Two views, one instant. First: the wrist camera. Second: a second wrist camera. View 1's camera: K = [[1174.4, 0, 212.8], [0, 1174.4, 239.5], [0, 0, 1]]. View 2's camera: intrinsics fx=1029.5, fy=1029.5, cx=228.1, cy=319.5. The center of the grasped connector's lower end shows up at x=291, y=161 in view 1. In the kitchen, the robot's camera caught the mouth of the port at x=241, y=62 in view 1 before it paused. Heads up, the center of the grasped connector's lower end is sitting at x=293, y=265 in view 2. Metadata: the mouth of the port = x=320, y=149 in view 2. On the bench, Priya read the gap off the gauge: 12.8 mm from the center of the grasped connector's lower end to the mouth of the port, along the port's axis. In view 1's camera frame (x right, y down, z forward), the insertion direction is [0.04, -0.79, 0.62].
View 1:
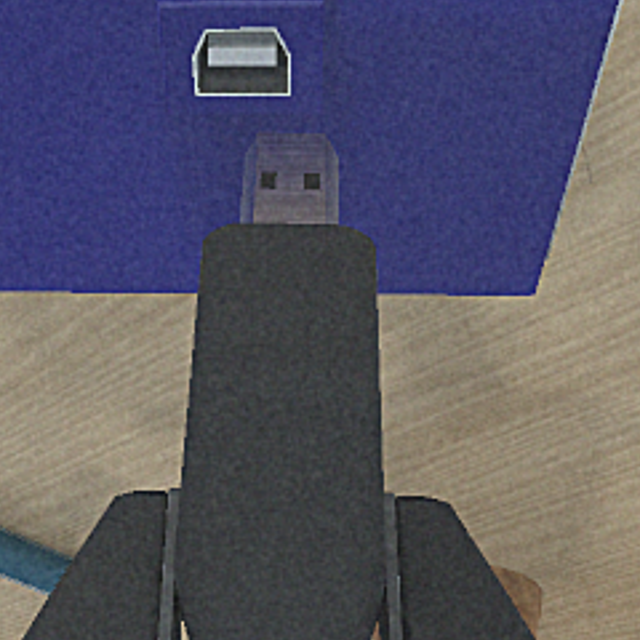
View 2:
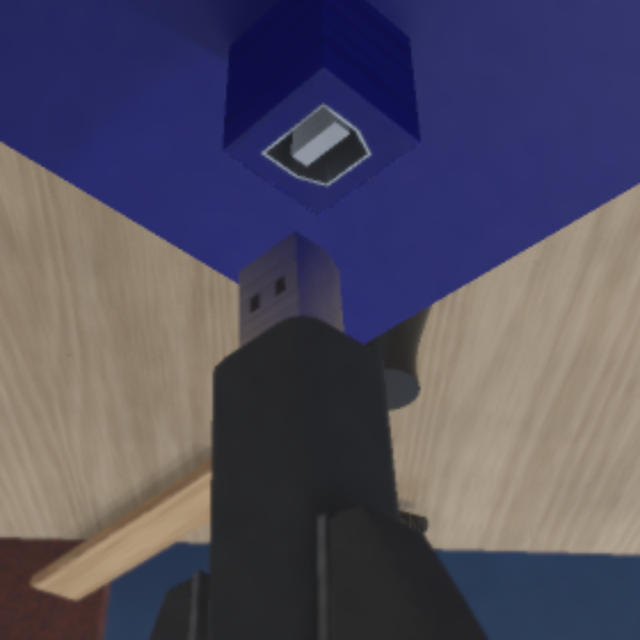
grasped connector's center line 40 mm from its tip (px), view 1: x=278, y=612
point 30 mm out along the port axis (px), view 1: x=231, y=331
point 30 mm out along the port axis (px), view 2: x=324, y=387
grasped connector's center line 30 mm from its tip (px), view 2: x=304, y=544
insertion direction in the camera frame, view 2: [0.04, -0.79, 0.62]
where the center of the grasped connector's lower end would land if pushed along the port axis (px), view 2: x=293, y=175
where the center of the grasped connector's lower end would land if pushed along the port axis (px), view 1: x=291, y=58

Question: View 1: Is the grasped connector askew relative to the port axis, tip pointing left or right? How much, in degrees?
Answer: right, 1.1 degrees

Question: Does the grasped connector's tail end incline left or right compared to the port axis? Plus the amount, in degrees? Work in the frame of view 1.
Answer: left, 1.1 degrees

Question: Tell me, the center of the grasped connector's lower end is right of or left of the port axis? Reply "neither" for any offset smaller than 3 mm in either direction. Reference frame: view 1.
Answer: right

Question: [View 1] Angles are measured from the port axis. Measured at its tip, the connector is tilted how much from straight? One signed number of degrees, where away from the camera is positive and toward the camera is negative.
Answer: +1.8°

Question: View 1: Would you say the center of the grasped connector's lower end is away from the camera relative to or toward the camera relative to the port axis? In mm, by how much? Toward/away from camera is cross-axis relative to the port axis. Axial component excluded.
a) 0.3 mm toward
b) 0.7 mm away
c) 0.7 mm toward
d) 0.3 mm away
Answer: c

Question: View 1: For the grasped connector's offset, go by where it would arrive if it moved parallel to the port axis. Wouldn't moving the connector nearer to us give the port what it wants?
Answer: No

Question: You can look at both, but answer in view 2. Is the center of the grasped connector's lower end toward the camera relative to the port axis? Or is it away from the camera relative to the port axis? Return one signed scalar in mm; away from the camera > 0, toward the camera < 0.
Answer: 3.7
